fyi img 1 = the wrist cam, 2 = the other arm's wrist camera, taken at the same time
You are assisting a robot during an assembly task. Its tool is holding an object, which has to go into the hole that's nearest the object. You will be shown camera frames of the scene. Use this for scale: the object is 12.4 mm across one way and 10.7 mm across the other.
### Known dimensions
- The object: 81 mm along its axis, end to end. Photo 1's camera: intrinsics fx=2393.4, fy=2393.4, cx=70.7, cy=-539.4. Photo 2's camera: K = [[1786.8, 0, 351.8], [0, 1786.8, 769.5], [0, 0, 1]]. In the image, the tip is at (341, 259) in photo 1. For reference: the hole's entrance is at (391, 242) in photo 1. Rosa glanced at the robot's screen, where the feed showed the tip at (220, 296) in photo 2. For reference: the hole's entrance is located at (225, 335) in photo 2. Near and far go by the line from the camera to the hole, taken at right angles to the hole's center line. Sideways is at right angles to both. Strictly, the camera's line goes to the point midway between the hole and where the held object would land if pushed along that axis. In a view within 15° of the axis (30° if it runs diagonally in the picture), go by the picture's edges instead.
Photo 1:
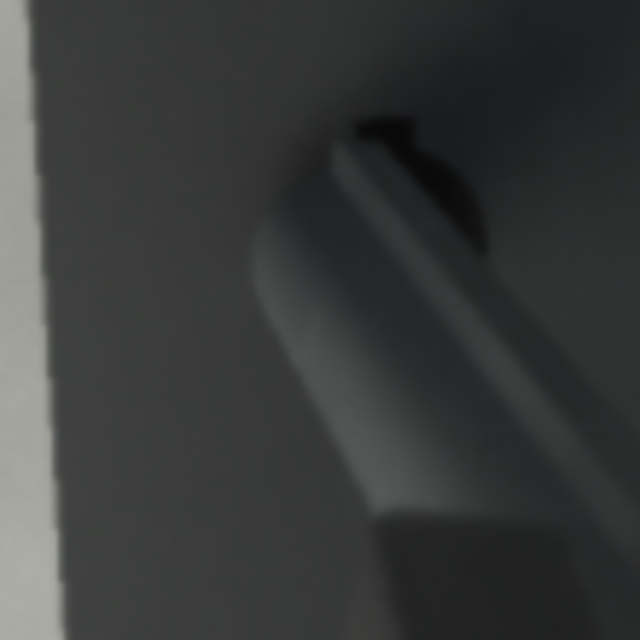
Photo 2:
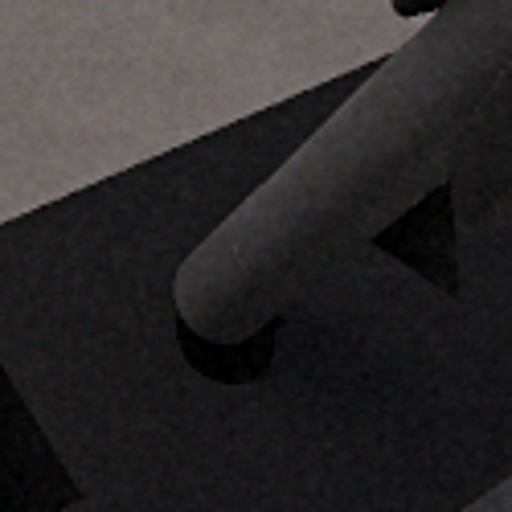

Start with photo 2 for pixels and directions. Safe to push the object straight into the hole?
Not yet. Swing the object's back end 3° left and 5° up in the image, pivoting on its tip. Turn it 12° counterclockwise, as seen from its back end. Shift the object 1.8 mm right and 2.9 mm down in the image. Then guide it straight in.
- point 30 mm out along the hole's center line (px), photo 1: (471, 425)
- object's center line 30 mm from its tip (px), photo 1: (471, 450)
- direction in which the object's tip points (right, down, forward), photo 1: [-0.09, 0.03, 1.00]
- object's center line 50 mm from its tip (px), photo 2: (432, 107)
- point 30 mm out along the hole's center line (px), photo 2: (324, 214)
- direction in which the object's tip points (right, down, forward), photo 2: [-0.43, 0.08, 0.90]
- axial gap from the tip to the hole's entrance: 3.3 mm
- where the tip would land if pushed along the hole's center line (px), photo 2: (210, 308)
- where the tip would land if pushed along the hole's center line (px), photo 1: (335, 243)
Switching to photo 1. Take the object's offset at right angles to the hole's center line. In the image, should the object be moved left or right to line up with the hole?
Right
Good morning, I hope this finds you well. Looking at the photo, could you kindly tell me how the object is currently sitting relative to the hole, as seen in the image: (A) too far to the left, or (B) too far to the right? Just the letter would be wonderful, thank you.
A
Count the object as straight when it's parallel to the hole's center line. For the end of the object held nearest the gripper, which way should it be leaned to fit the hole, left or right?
left
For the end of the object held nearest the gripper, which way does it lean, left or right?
right
